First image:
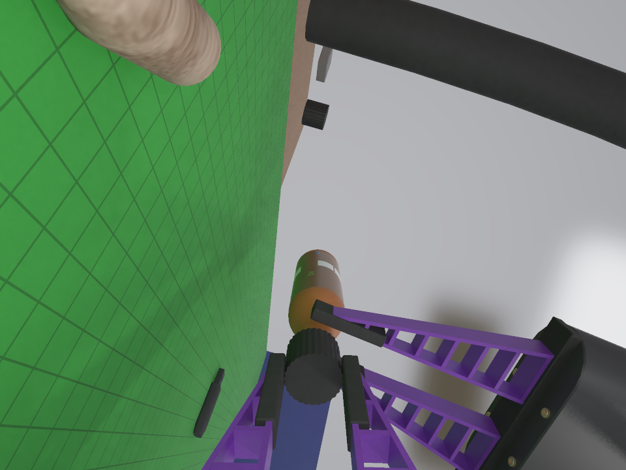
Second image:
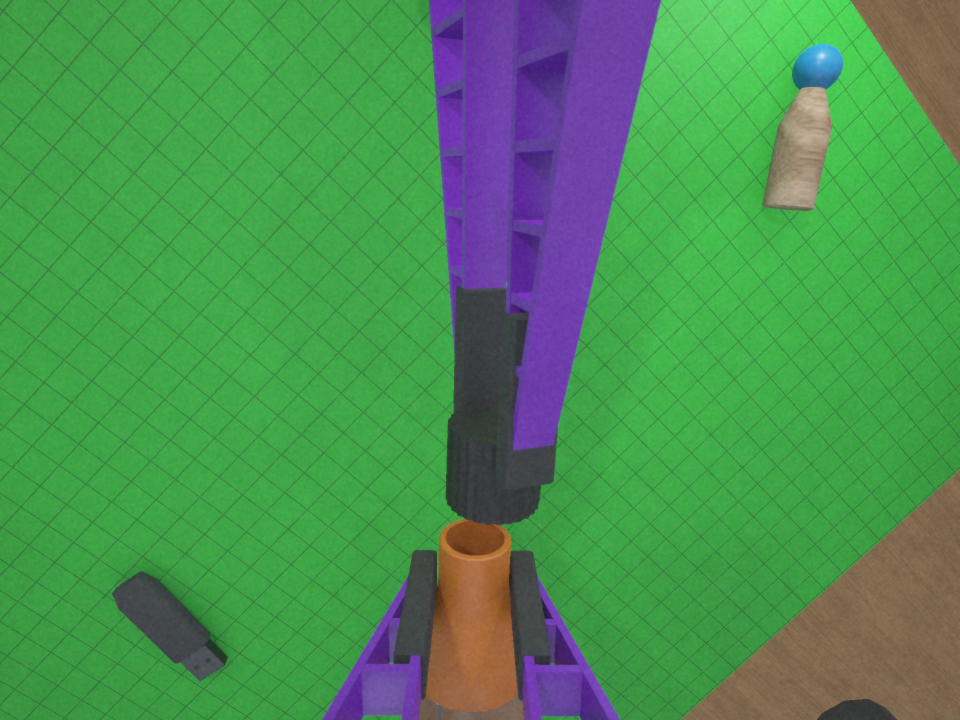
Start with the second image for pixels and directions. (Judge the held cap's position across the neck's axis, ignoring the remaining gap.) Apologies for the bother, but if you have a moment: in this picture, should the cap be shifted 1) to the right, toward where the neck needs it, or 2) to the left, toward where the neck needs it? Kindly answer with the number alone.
2
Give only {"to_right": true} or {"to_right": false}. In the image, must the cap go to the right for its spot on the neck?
{"to_right": false}
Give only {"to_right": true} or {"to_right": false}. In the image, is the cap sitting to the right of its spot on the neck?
{"to_right": true}
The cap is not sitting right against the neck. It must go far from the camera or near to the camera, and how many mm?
Near to the camera, by 3.5 mm.
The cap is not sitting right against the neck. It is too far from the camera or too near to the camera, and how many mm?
Too far from the camera, by 3.5 mm.
